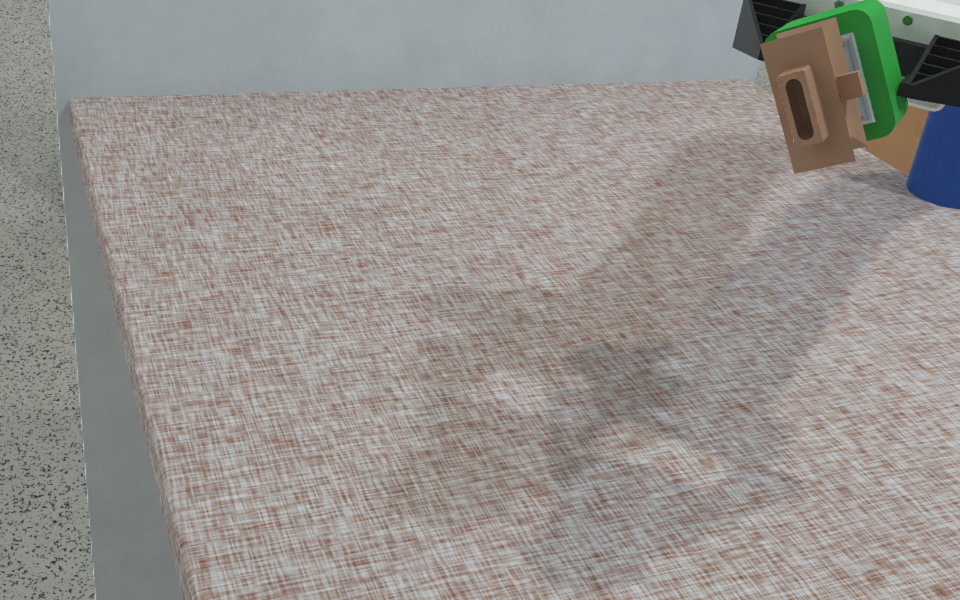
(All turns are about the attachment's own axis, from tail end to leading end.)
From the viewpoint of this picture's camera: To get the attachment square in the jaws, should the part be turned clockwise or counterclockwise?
Clockwise
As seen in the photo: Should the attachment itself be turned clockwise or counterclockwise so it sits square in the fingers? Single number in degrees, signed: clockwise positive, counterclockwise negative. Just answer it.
29.3
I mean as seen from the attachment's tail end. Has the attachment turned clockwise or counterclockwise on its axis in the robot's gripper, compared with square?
Clockwise
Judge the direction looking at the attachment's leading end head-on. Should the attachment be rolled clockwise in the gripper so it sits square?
Yes
